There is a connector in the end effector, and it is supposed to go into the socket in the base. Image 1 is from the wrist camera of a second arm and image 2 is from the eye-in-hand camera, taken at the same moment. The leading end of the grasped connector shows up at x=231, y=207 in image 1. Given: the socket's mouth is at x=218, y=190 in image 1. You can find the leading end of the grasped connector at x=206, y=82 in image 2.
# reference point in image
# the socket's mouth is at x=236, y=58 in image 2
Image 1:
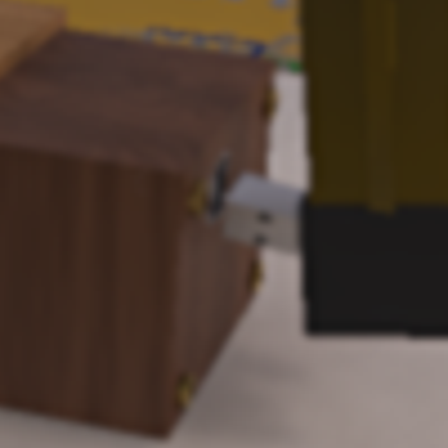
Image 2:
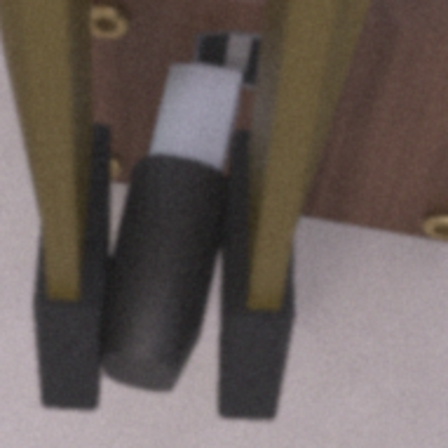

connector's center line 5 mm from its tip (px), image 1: x=265, y=217
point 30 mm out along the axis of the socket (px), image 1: x=428, y=224
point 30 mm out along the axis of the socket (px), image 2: x=187, y=315
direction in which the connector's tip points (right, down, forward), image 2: [0.24, -0.91, 0.34]
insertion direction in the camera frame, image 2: [0.21, -0.88, 0.43]
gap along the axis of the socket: 3 mm
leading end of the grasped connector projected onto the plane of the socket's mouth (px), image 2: x=210, y=60
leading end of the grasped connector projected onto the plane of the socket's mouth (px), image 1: x=212, y=204

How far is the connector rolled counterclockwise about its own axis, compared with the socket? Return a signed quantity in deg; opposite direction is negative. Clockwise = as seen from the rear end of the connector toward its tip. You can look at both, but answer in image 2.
2

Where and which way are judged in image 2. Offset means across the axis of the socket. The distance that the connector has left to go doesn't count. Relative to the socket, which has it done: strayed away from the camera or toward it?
away

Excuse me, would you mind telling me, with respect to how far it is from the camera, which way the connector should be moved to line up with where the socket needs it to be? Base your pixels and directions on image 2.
Nearer the camera

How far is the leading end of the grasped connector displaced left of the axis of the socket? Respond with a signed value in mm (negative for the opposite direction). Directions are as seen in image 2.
3

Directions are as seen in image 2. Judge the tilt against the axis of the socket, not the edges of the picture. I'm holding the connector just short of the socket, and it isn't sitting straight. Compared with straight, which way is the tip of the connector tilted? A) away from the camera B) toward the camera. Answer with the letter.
B

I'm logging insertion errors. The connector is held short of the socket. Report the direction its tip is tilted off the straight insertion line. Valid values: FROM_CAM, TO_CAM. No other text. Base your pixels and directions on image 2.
TO_CAM

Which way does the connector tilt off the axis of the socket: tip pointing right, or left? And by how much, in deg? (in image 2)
2° right

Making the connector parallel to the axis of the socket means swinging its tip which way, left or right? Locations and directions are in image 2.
left

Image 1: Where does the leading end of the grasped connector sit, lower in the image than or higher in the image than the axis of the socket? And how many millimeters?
2 mm lower

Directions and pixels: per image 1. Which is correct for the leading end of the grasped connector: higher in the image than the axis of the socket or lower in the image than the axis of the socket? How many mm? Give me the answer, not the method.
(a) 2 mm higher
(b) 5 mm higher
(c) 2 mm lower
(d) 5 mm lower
c
